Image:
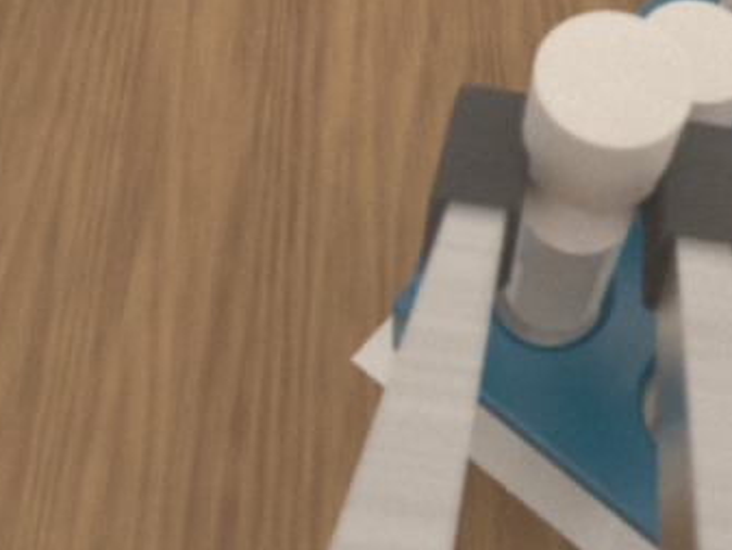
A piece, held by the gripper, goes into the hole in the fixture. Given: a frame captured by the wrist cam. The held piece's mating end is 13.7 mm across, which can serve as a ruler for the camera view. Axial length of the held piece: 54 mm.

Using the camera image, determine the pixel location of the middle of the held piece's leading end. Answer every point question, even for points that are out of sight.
(553, 287)
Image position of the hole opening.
(549, 286)
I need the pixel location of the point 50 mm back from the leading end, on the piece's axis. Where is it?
(608, 99)
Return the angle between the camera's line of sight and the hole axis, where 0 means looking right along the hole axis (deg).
23 deg
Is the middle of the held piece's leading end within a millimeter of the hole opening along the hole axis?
yes
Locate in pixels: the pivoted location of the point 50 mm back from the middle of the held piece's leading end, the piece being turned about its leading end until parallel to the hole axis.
(608, 99)
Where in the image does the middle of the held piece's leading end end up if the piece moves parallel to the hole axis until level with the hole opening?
(553, 289)
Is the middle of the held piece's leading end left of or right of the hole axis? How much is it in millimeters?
right, 0.6 mm
